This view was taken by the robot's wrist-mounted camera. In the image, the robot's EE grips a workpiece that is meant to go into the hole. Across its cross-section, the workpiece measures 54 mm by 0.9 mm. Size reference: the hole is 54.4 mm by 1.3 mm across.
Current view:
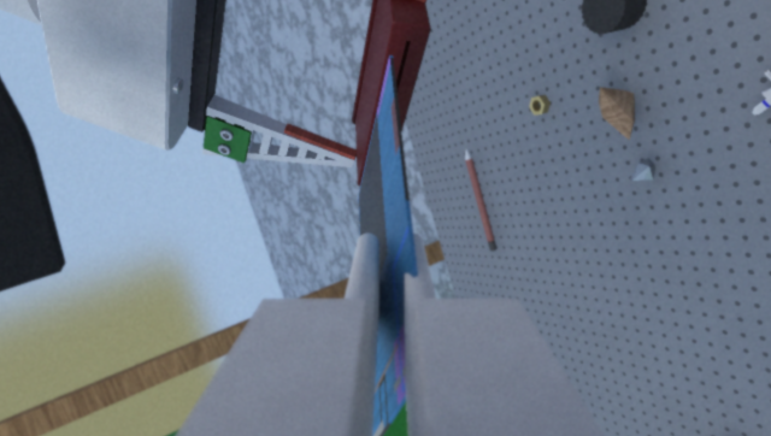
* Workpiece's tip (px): (373, 134)
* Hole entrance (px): (388, 119)
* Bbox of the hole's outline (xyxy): [372, 44, 409, 177]
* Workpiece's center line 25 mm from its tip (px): (377, 195)
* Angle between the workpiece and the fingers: 37 deg
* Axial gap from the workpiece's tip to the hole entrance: 8.8 mm
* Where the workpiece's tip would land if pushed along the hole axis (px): (371, 115)
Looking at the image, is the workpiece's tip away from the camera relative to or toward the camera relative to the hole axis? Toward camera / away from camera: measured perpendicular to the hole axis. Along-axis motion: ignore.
Toward
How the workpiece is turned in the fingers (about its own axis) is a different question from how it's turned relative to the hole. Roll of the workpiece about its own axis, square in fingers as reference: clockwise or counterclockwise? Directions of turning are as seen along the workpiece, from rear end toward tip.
Clockwise
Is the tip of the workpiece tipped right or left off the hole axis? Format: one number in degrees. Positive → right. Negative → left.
0
